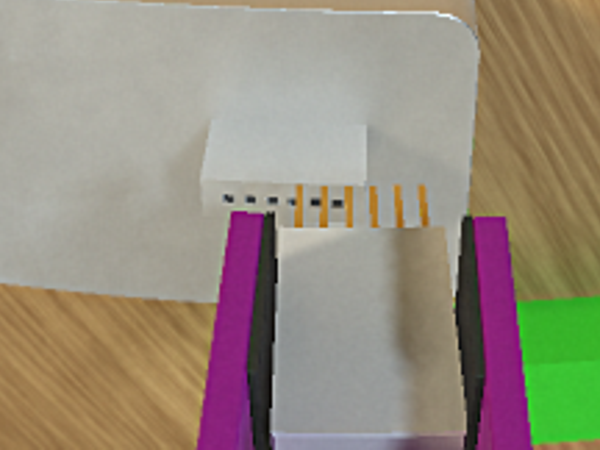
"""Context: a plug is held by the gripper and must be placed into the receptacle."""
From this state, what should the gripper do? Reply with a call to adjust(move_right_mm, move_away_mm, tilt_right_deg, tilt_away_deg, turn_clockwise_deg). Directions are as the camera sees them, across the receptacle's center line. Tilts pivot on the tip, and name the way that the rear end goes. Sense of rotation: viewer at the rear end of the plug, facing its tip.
adjust(-8.3, 11.2, -2, 1, 0)
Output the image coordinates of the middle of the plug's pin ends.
(360, 188)
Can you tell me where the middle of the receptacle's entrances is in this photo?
(283, 202)
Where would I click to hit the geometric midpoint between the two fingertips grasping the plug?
(367, 292)
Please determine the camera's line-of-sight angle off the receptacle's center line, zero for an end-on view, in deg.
44
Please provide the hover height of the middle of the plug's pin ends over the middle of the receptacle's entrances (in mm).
8.7
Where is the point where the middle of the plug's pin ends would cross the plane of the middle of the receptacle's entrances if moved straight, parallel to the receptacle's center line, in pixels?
(362, 135)
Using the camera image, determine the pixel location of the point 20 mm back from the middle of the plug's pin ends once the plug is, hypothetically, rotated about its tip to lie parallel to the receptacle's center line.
(357, 329)
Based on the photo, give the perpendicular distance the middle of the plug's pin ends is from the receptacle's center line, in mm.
14.0
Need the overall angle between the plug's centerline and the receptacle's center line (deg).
2
